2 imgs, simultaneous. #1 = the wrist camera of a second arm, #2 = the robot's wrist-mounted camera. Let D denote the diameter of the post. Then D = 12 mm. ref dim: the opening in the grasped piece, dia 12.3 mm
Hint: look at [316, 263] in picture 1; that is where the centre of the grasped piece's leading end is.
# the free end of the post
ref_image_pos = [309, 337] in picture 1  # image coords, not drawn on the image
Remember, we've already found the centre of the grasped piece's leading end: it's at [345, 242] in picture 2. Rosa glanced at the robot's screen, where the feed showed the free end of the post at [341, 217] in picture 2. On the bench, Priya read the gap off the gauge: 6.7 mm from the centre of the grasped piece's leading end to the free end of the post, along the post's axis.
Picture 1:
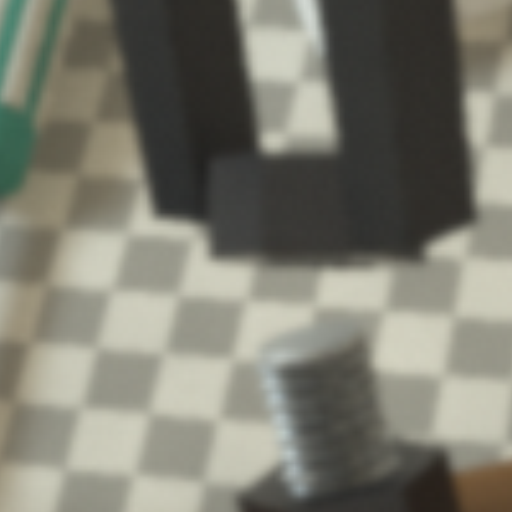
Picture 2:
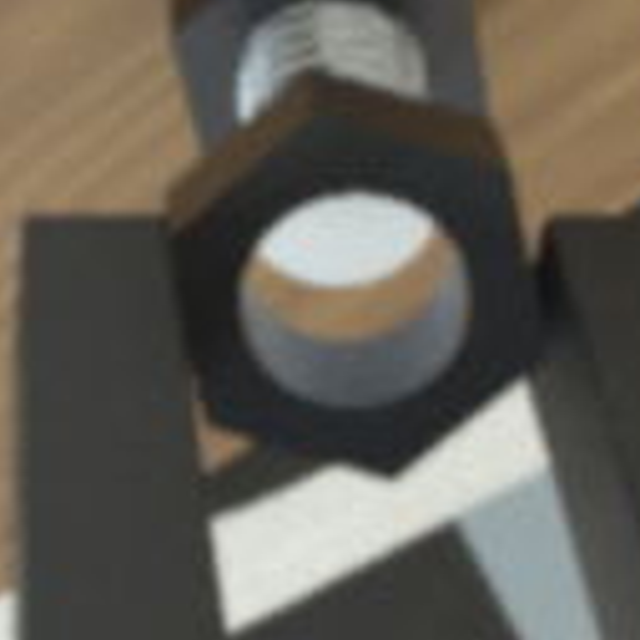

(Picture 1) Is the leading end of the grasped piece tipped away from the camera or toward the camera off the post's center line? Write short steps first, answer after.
If it were straight, the grasped piece would be seen about 78° from end-on
It's seen about 94° from end-on
Its tail end leans 94 - 78 = 16° away from the camera, so its leading end points toward the camera
Answer: toward
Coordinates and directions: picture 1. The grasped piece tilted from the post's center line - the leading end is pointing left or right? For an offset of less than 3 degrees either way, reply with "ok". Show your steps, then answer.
Leading end at [316, 263]
10 mm back along its center line: [318, 164]
If it were straight, that would be at [295, 167]
The difference has a component of 24.1 px right
At about 9.94 px/mm, that's 24.1 / 9.94 = 2.4 mm
Its tail end leans asin(2.4 / 10) = 14° that way, so its leading end points left
Answer: left
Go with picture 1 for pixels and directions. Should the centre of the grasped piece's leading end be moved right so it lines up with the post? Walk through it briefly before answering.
Leading end at [316, 263], post at [309, 337]
Gap along the axis ≈ 6.7 mm
Pushed straight on, it lands at [331, 325]
Its miss has a component of 23.7 px right
Scale that way ≈ 9.91 px/mm
Offset = 23.7 / 9.91 = 2.4 mm
Answer: no
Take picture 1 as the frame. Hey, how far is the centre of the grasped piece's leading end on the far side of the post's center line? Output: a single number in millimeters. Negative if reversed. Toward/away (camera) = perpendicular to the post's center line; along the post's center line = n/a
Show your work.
Picture 1: leading end at [316, 263], post at [309, 337]
Picture 2: leading end at [345, 242], post at [341, 217]
Let g be the gap along the axis, d the offset away from picture 1's camera, and s the offset to the right in picture 1
s ≈ 2.4 mm
In picture 1 it looks 7.2 mm out along the axis: 0.97 g + 0.24 d = 7.2
In picture 2 it looks 1.5 mm out along the axis: 0.65 g - 0.61 d - 0.47 s = 1.5
Solving: g = 6.7 mm, d = 2.8 mm
Answer: 2.8
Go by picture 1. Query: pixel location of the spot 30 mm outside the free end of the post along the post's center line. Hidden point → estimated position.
[243, 47]
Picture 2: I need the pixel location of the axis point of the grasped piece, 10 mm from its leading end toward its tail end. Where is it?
[354, 301]
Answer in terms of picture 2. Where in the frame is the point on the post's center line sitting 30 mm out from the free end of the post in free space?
[368, 584]
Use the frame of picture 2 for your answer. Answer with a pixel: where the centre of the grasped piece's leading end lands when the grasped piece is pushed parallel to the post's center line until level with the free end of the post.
[339, 170]
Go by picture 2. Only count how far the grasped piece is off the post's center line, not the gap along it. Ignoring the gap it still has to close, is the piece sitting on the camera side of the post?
Yes
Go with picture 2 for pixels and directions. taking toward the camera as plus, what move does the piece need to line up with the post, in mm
-3.7 mm
